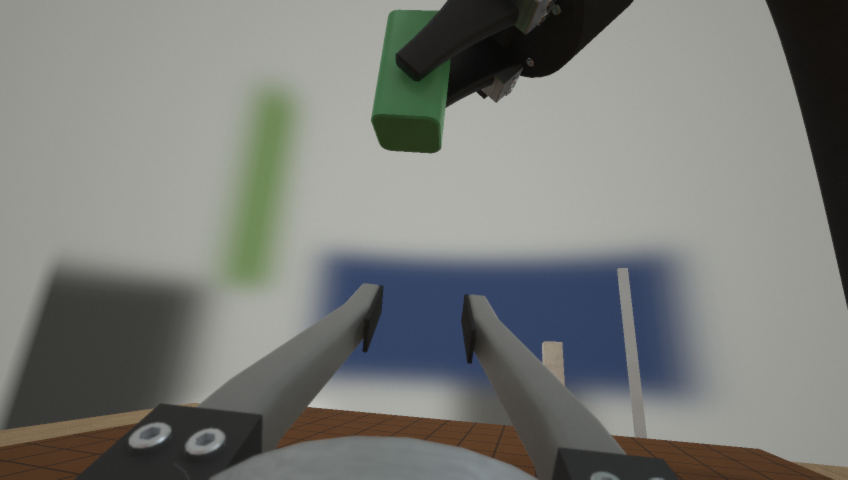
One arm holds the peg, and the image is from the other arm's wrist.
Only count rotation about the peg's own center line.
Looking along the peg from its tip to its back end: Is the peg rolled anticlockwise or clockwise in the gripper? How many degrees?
9 degrees anticlockwise
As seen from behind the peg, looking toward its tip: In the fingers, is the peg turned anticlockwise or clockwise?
Clockwise
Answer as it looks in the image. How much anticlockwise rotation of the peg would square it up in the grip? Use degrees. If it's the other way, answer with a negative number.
-9
